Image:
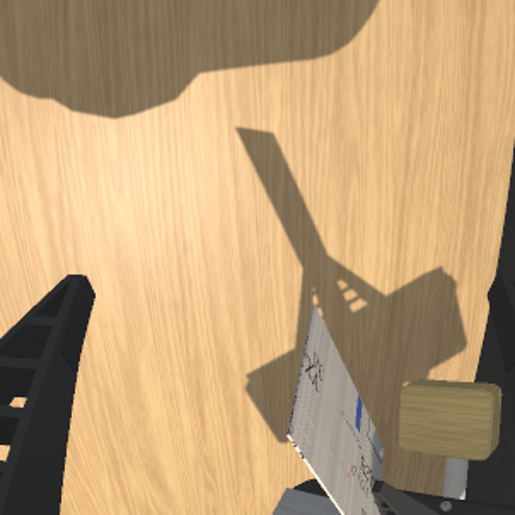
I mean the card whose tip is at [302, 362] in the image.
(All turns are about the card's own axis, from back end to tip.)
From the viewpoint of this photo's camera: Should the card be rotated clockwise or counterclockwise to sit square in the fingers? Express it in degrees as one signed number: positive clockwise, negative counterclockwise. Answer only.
18
